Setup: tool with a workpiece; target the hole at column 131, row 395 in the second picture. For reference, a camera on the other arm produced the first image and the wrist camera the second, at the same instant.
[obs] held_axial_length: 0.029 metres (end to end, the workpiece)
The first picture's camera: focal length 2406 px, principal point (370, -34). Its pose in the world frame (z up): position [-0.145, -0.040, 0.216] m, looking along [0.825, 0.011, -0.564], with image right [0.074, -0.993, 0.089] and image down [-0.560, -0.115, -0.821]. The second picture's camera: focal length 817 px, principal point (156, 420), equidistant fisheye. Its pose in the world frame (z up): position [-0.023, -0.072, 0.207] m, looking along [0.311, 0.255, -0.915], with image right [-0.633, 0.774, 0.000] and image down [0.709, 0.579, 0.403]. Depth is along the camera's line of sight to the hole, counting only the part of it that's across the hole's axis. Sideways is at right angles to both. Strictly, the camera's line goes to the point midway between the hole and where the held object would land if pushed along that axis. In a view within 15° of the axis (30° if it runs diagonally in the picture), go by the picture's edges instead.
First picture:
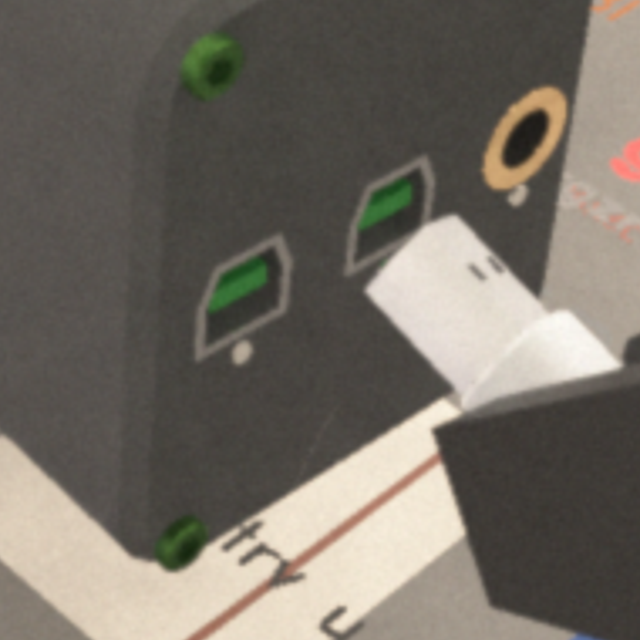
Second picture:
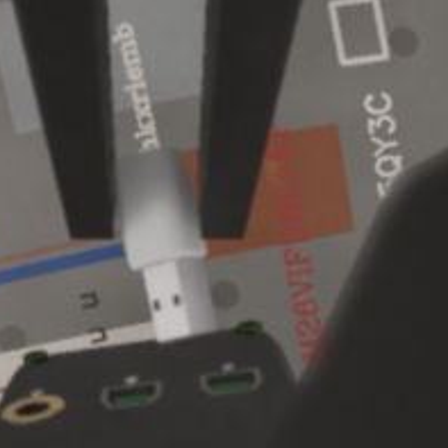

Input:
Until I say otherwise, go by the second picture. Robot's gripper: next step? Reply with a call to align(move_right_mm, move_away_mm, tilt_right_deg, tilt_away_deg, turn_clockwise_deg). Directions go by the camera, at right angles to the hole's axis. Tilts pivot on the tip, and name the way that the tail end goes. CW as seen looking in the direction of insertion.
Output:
align(-10.2, 10.6, 3, -19, -26)
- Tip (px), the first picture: (412, 249)
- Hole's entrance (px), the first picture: (391, 212)
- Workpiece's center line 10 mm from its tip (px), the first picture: (495, 338)
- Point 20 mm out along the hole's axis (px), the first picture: (553, 334)
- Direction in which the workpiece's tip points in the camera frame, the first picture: [-0.67, -0.68, 0.30]
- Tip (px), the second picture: (185, 337)
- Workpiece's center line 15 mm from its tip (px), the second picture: (165, 244)
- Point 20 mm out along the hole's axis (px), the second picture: (112, 284)
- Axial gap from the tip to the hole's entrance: 12 mm
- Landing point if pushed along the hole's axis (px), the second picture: (195, 409)
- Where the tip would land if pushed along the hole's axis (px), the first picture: (311, 172)
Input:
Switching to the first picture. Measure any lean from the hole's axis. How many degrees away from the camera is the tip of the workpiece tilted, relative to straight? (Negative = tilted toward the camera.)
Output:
-17°
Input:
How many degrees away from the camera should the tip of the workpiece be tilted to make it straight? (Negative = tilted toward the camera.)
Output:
17°
